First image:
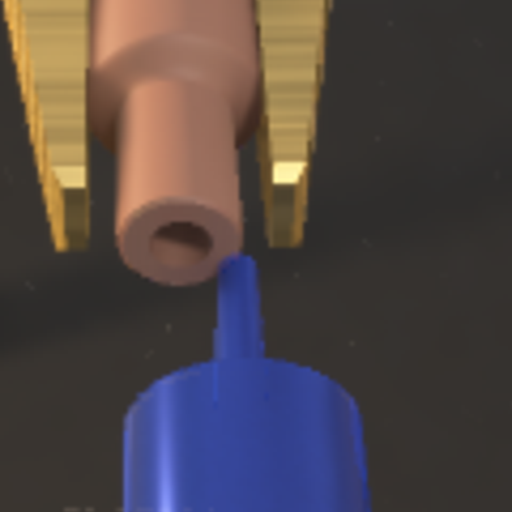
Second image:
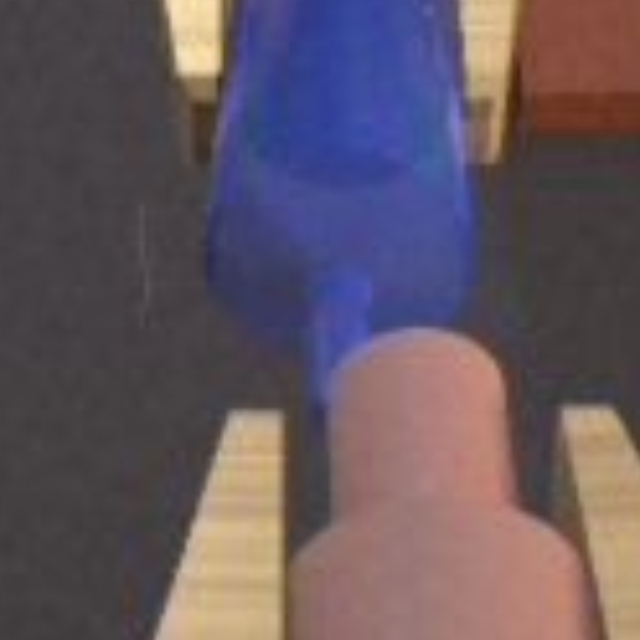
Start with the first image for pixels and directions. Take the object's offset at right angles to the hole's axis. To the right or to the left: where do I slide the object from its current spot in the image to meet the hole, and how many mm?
To the left, 5 mm

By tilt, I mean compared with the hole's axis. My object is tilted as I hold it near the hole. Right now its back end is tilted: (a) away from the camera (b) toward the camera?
a

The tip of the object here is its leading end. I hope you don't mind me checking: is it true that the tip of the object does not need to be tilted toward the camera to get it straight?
Yes

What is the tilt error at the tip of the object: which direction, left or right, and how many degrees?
Right, 2°

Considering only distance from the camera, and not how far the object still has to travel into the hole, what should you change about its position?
Move it closer to the camera
